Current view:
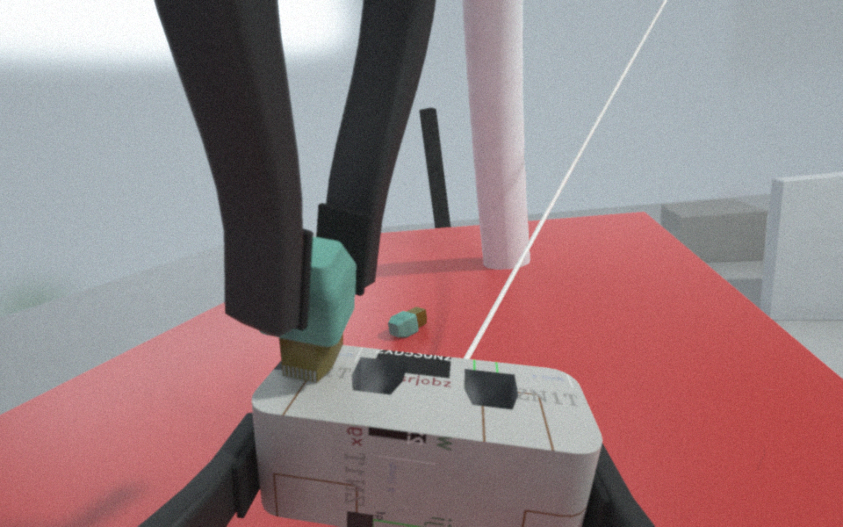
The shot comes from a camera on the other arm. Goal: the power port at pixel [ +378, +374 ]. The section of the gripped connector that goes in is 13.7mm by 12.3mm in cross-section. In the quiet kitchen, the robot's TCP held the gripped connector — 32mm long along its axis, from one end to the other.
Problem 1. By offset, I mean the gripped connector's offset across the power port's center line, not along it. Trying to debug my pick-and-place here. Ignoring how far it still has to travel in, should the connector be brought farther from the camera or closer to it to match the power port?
Closer
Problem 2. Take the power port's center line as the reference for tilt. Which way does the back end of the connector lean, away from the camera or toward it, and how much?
Toward the camera, 15 degrees.
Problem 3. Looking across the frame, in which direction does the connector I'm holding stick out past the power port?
To the left.
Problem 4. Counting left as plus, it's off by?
17 mm
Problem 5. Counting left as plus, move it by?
-17 mm
